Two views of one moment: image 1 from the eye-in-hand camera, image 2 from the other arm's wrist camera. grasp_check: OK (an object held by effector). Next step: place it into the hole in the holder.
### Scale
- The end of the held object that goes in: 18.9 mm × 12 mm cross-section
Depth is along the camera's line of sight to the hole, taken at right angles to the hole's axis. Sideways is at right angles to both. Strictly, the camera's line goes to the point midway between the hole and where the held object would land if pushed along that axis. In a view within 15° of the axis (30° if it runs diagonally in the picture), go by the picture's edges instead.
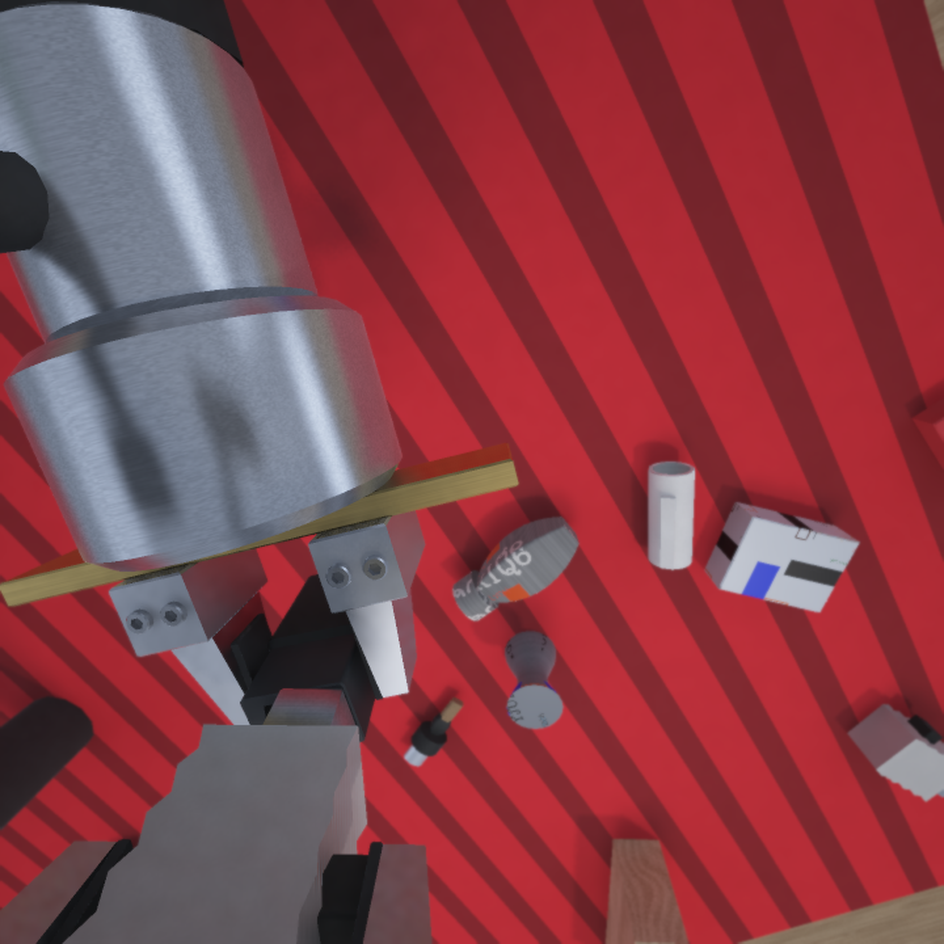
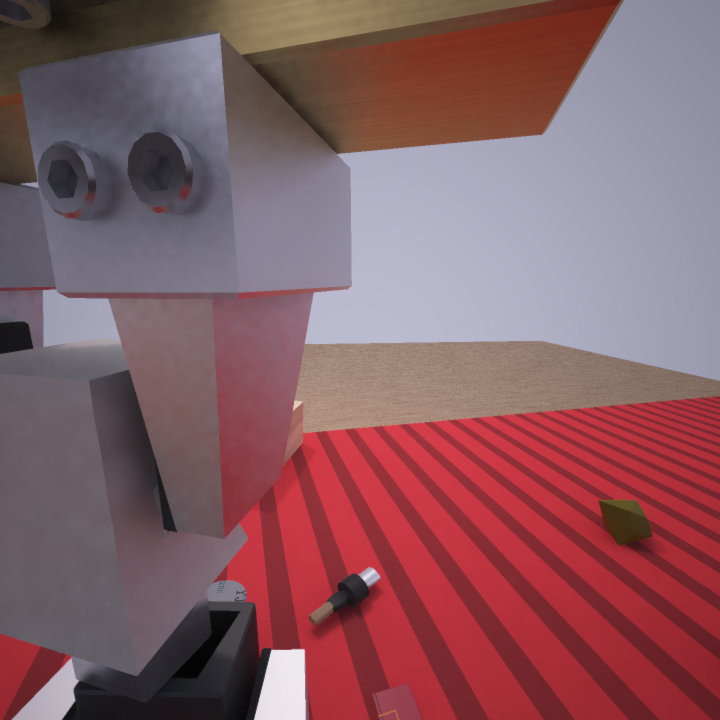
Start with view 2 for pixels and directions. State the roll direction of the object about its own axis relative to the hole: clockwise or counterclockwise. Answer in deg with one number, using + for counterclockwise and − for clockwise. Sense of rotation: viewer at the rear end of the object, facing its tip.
-13
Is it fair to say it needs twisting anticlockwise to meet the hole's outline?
Yes
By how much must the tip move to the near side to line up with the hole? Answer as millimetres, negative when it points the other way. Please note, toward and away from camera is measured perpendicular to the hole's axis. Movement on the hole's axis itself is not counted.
-0.2
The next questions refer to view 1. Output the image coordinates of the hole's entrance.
(302, 722)
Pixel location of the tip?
(315, 709)
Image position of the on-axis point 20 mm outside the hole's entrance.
(266, 809)
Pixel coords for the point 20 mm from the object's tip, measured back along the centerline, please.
(281, 795)
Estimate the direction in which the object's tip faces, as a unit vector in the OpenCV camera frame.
[0.01, -0.33, 0.95]
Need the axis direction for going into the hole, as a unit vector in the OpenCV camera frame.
[0.01, -0.33, 0.95]
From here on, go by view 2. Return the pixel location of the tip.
(141, 656)
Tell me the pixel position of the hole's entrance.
(174, 640)
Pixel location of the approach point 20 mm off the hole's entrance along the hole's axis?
(161, 542)
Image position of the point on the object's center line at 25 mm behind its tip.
(120, 527)
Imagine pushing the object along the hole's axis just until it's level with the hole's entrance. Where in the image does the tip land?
(141, 657)
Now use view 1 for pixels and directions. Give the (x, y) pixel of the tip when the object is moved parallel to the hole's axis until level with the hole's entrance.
(315, 708)
